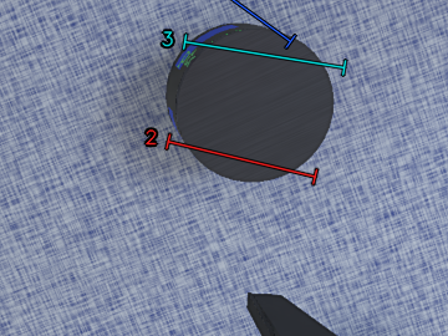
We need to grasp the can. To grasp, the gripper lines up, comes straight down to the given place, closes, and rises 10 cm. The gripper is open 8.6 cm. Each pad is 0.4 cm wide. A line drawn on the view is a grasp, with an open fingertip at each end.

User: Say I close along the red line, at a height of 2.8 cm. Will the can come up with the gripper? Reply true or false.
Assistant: false
